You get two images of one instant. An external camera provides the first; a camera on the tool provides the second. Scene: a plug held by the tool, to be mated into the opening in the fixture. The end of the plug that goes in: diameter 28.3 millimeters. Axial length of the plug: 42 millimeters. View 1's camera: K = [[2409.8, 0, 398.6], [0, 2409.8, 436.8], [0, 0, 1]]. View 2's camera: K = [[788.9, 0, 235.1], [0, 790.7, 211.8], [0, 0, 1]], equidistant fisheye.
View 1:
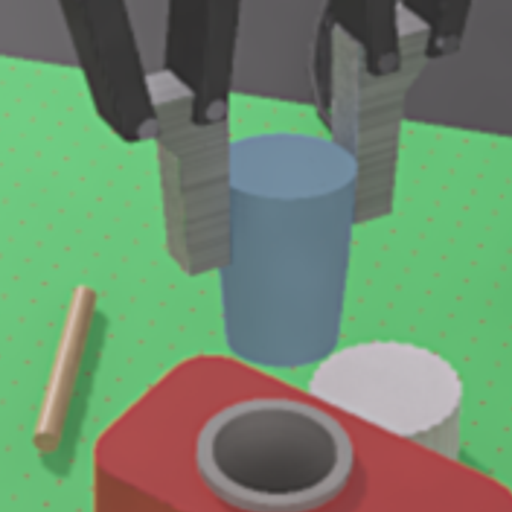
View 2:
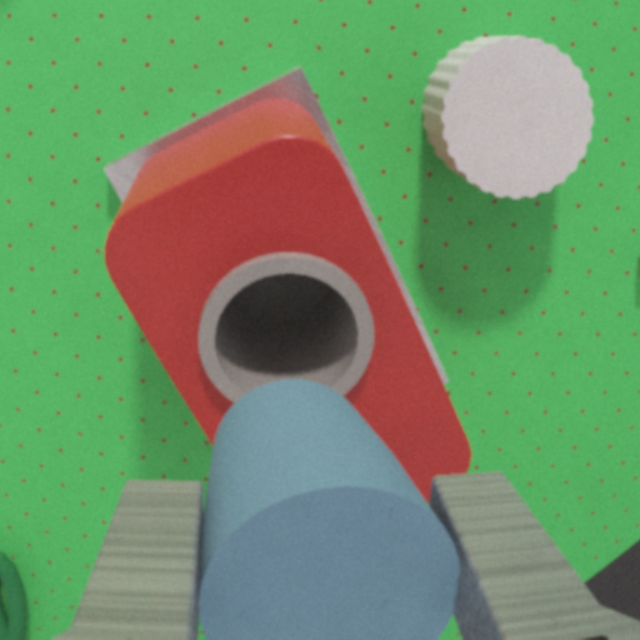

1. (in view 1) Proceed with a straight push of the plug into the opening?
No. Swing the plug's tail end 2 degrees right and 9 degrees toward the camera, pivoting on its leading end. Move the plug 3.0 mm away from the camera. Then push it straight in.
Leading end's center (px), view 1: (282, 337)
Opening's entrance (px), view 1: (274, 450)
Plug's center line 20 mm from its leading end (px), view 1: (283, 257)
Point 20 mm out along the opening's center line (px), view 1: (279, 384)
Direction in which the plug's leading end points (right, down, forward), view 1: [-0.04, 0.84, 0.55]
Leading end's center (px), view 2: (290, 451)
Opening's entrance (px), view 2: (286, 340)
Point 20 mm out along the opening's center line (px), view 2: (293, 389)
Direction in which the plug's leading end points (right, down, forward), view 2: [-0.05, -0.13, 0.99]
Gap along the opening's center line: 36.0 mm
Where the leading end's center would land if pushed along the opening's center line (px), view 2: (278, 352)
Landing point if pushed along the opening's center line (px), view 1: (274, 459)
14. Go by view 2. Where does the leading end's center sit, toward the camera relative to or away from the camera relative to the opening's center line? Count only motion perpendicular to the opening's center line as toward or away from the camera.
Away
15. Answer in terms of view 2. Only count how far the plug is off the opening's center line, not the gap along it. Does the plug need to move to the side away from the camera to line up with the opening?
No
